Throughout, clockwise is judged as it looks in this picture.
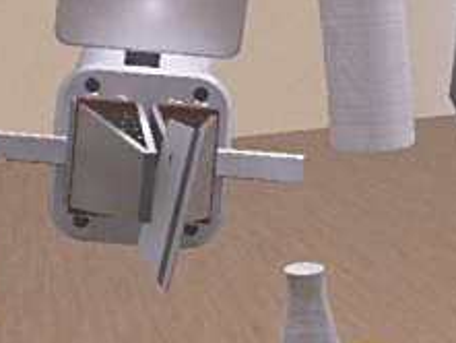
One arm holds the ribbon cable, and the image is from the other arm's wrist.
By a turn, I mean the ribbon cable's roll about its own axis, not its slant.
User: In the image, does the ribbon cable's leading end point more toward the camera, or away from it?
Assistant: toward
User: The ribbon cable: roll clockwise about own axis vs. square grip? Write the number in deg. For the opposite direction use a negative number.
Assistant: +9
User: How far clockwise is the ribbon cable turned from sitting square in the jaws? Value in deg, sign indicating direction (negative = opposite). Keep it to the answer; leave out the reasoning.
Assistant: +9
